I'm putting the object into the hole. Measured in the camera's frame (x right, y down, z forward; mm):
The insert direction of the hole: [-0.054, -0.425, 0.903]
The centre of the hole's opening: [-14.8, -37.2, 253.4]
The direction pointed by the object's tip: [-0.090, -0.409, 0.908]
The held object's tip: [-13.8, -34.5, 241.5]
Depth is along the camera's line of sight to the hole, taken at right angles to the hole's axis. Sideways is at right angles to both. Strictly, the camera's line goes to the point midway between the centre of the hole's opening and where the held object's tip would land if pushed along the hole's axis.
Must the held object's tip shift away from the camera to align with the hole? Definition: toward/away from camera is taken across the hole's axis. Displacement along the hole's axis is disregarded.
yes

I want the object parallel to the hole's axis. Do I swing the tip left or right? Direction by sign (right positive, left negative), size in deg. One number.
2

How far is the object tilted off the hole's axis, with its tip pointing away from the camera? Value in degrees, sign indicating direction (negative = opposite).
1
